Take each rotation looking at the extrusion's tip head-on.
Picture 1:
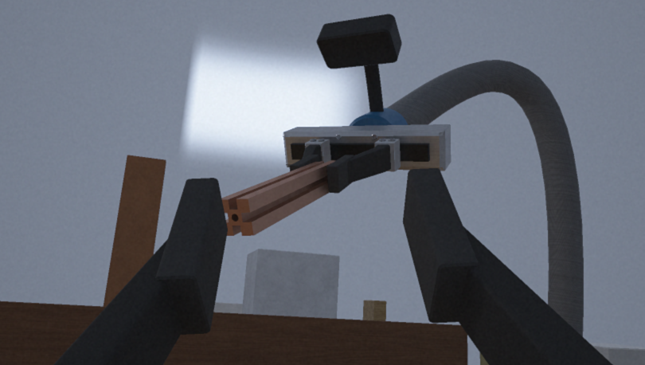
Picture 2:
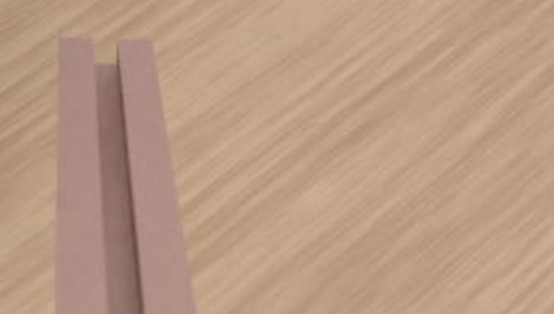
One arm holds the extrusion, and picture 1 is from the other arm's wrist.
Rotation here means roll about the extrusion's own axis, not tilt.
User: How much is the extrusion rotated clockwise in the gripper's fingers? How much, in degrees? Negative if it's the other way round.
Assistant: -5
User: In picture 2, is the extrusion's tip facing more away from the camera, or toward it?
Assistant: away
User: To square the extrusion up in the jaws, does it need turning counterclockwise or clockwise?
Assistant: clockwise
